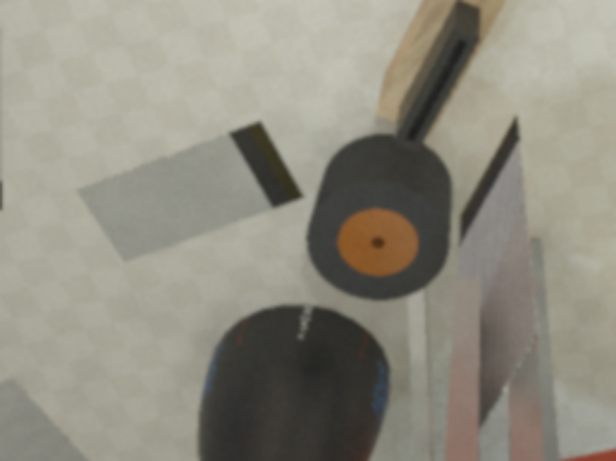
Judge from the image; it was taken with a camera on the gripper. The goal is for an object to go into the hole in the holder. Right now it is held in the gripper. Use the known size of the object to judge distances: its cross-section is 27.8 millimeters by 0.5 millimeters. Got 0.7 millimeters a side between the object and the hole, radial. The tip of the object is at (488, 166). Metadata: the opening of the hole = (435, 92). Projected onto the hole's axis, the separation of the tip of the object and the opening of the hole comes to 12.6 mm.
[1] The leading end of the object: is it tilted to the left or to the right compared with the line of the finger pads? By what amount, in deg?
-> left, 1°
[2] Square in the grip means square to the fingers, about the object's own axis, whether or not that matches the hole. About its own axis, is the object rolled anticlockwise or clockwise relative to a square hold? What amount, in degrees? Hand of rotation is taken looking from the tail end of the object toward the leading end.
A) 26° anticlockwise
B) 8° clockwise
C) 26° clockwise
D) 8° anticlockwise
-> C
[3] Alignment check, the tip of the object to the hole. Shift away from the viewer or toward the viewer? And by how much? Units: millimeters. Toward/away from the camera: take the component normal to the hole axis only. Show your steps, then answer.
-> Leading end at (488, 166), hole at (435, 92)
Gap along the axis ≈ 12.6 mm
Pushed straight in, it lands at (488, 132)
Its miss has a component of 38.3 px away from the viewer
Scale that way ≈ 3.75 px/mm
Offset = 38.3 / 3.75 = 10.2 mm
Answer: toward, 10.2 mm
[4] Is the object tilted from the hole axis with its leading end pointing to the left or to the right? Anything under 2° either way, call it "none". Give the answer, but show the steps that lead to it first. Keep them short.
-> Leading end at (488, 166)
50 mm back along its center line: (493, 352)
If it were straight, that would be at (489, 364)
The difference has a component of 3.4 px to the right
At about 6.22 px/mm, that's 3.4 / 6.22 = 0.5 mm
Its tail end leans asin(0.5 / 50) = 1° that way, so its leading end points to the left
Answer: none
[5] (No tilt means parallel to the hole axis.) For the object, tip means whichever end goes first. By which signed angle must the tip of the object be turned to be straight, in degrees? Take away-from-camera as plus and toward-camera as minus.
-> -3°
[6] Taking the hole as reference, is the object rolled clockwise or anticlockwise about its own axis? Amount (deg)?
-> 0°
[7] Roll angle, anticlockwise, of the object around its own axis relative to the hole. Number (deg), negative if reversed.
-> 0
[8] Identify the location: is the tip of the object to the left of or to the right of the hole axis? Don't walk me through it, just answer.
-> right
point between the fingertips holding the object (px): (494, 295)
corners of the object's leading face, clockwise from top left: (514, 117), (516, 118), (463, 214), (460, 213)
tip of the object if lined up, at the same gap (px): (432, 124)
